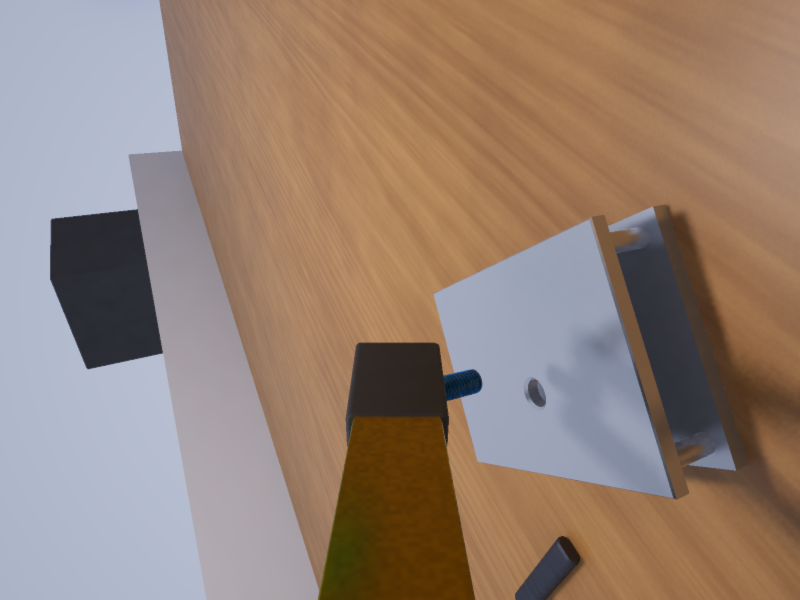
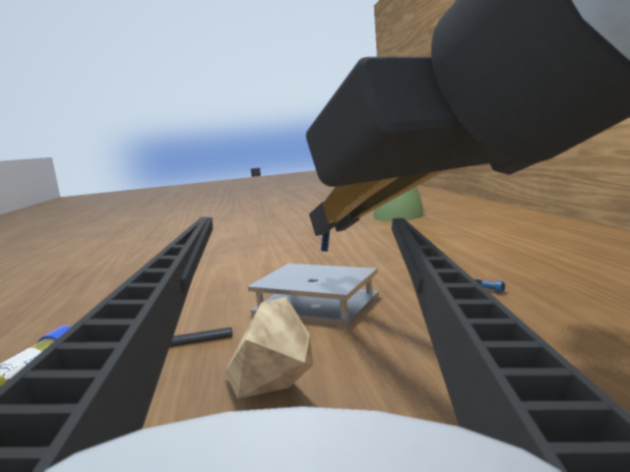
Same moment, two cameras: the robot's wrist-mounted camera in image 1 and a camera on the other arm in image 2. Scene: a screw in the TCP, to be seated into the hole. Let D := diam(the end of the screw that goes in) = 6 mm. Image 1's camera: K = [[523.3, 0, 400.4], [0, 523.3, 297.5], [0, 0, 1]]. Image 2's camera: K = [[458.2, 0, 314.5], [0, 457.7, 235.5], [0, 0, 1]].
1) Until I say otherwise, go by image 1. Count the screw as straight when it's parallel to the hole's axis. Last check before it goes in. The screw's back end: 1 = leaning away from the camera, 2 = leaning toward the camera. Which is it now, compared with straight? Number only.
2
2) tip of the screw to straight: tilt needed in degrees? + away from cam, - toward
-10°
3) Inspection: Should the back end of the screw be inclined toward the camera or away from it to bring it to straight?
The back end should be inclined 10° away from the camera.
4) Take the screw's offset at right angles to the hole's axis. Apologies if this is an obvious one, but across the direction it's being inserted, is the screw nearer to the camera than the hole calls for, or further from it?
nearer
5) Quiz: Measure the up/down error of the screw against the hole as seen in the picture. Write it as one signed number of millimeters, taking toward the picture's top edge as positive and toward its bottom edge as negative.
+7.4 mm
